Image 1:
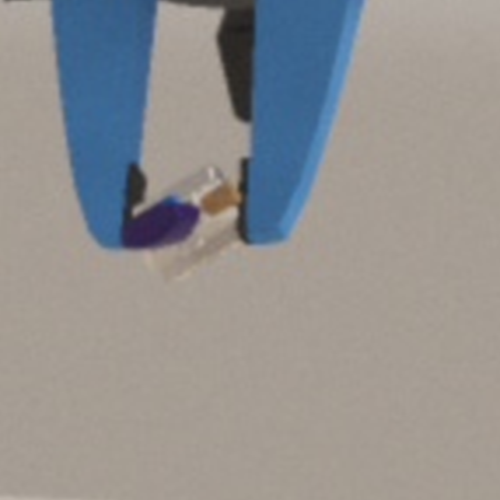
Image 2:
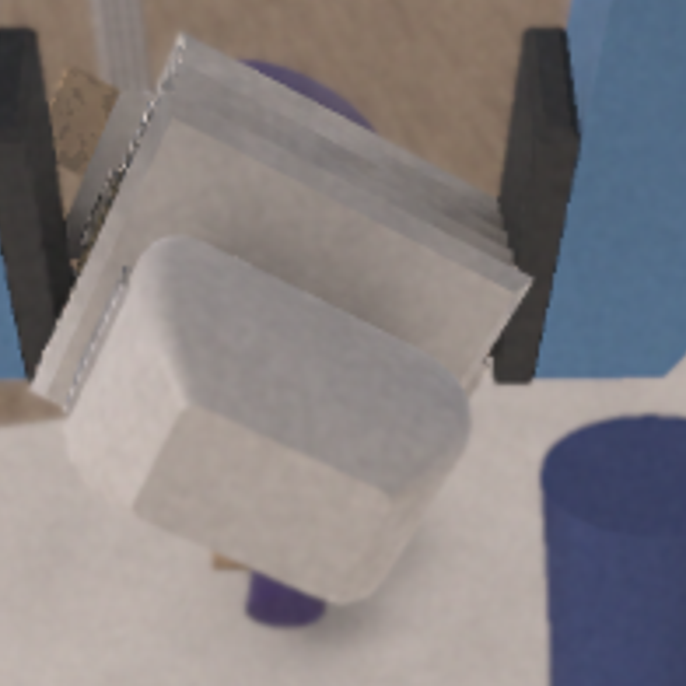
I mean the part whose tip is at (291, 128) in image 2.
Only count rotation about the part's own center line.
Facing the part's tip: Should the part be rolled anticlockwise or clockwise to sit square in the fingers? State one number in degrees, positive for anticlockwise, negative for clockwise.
-27

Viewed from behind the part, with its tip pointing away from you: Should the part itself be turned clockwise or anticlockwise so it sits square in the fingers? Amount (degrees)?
27 deg anticlockwise

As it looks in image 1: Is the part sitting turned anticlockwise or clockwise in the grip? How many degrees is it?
27 deg anticlockwise
